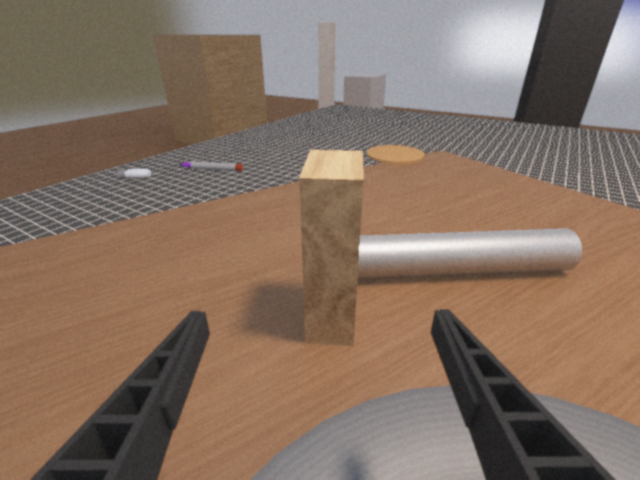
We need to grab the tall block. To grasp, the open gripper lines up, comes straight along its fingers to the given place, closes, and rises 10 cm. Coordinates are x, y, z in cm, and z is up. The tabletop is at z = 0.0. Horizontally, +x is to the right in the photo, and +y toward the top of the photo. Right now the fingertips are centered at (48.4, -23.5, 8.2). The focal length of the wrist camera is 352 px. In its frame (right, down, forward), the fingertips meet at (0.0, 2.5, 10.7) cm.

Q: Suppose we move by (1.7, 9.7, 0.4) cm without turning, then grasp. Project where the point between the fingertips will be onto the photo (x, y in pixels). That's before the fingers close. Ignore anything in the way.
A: (350, 189)

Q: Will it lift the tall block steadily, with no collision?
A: Yes

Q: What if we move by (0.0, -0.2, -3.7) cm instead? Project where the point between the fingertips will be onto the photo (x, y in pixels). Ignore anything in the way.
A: (320, 403)
